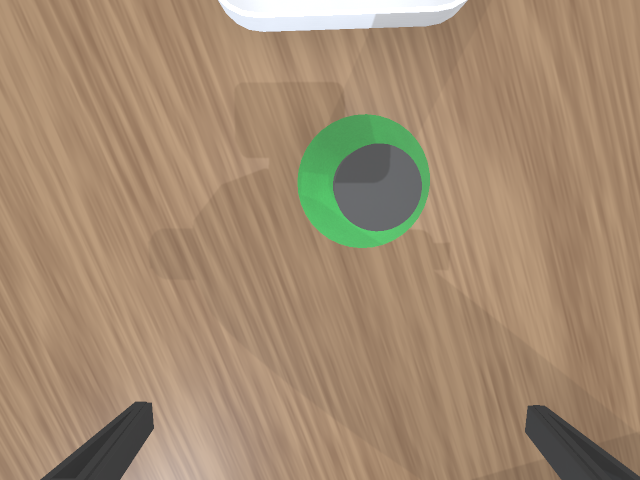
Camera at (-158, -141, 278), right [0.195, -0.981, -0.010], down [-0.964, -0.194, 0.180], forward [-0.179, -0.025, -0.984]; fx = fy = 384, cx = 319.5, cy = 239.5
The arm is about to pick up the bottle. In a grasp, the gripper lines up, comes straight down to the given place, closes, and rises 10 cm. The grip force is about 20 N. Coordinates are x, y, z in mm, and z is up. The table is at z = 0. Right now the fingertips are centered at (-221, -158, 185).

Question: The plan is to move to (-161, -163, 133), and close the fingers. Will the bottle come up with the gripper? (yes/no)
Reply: yes

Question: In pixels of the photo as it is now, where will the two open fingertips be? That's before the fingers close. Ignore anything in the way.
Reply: (244, 188) and (511, 189)
